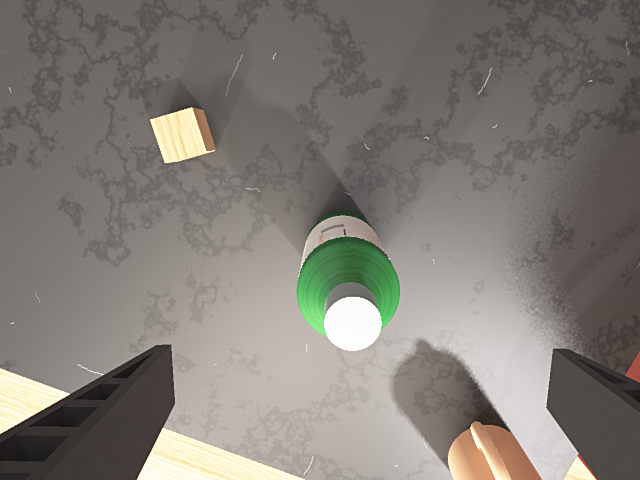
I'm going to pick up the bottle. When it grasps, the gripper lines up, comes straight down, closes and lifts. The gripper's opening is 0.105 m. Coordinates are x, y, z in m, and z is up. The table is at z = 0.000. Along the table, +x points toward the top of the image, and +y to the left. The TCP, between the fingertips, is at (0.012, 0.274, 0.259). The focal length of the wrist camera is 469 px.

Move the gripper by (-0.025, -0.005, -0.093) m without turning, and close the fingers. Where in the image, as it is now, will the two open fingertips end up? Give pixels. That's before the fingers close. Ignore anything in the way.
(247, 328) and (464, 330)

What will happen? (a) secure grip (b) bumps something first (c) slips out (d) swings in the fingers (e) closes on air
e
